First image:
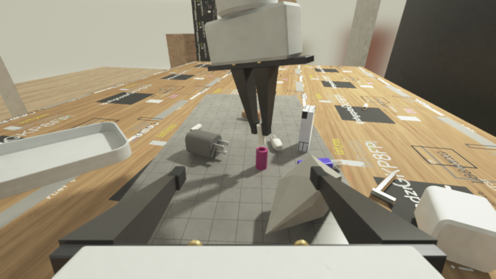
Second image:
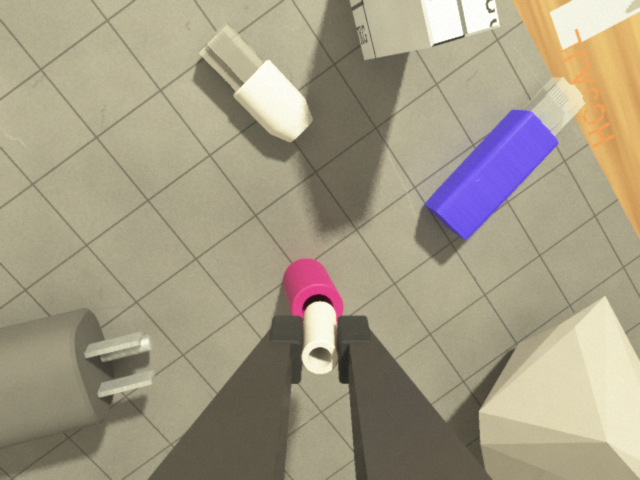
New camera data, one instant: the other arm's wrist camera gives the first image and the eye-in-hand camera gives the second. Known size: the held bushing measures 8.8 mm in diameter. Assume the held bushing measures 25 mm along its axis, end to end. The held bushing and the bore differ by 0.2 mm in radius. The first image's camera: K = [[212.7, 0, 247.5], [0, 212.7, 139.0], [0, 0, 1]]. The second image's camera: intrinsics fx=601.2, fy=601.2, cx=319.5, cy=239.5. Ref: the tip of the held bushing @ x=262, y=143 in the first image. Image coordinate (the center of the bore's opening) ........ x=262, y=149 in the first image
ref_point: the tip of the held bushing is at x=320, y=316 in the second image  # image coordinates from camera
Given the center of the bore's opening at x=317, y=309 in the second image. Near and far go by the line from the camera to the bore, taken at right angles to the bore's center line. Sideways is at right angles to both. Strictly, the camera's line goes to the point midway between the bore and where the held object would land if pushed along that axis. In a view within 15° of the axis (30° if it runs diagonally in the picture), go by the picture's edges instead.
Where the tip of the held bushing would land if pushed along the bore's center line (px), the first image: x=261, y=148
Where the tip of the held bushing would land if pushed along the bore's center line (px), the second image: x=315, y=306
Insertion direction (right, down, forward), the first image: [-0.01, 0.89, 0.46]
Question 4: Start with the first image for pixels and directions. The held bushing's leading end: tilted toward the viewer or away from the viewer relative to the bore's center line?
Toward
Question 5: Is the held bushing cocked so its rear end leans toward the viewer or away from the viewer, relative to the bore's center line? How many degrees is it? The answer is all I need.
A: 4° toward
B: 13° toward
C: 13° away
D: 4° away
D
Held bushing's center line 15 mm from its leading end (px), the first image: x=260, y=132
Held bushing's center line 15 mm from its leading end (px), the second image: x=320, y=339
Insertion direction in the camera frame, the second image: [-0.15, -0.24, 0.96]
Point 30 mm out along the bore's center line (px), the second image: x=336, y=353
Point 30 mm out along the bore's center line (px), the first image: x=262, y=127
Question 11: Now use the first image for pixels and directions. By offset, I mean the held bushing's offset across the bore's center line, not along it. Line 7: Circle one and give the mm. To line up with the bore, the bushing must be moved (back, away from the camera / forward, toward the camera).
Forward, toward the camera, 1.1 mm
